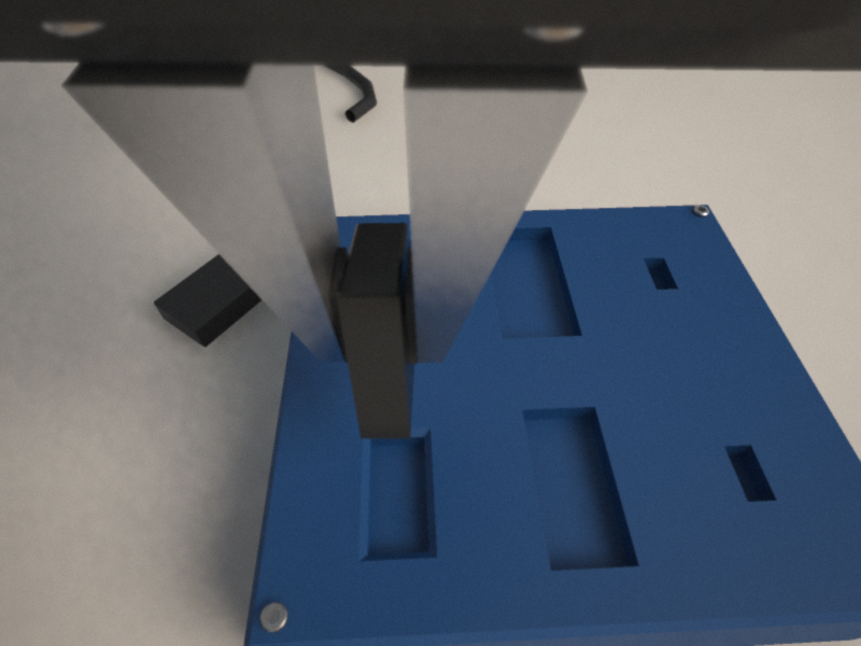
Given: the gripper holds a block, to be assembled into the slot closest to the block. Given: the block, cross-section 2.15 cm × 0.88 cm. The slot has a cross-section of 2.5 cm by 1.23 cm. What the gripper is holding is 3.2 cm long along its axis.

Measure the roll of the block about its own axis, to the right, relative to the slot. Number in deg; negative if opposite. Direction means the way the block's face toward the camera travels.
-4
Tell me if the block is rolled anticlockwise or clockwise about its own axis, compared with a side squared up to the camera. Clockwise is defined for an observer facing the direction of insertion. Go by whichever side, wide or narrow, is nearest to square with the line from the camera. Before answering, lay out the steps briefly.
Across its bottom, its midline runs from (370, 395) to (410, 395)
Square to the camera, that would run from (370, 398) to (410, 393)
So it's rolled about 9° clockwise
=> clockwise
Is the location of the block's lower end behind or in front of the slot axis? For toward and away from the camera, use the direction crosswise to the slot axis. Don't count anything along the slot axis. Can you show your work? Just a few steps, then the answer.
Bottom at (390, 395), slot at (397, 488)
Gap along the axis ≈ 20.2 mm
Pushed straight in, it lands at (395, 442)
Its miss has a component of 46.3 px away from the viewer
Scale that way ≈ 4.35 px/mm
Offset = 46.3 / 4.35 = 10.6 mm
=> behind
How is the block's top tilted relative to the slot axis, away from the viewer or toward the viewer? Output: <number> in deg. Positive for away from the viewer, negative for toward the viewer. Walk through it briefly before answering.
Bottom at (390, 395)
30 mm back along its center line: (376, 264)
If it were straight, that would be at (377, 291)
The difference has a component of 30.8 px away from the viewer
At about 4.73 px/mm, that's 30.8 / 4.73 = 6.5 mm
Its top leans asin(6.5 / 30) = 13° that way, so its bottom points toward the viewer
=> +13
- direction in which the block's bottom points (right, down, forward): [0.03, 0.78, 0.63]
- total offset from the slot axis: 10.7 mm
